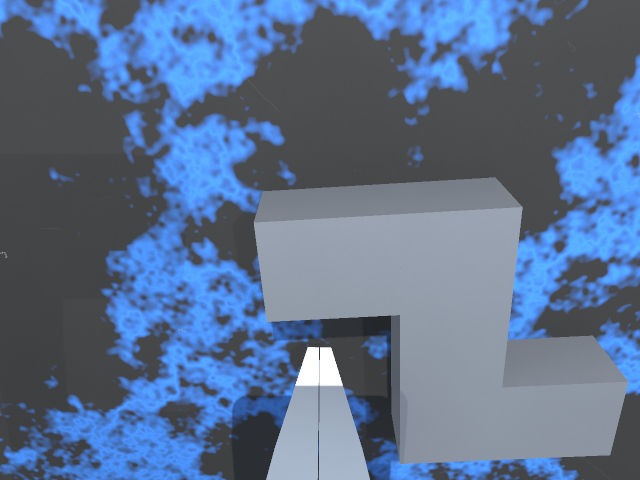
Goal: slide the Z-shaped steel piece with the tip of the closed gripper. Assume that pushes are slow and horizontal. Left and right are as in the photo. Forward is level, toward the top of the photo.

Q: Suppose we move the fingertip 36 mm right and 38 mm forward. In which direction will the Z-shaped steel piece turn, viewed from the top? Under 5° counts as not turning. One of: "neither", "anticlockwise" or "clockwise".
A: clockwise
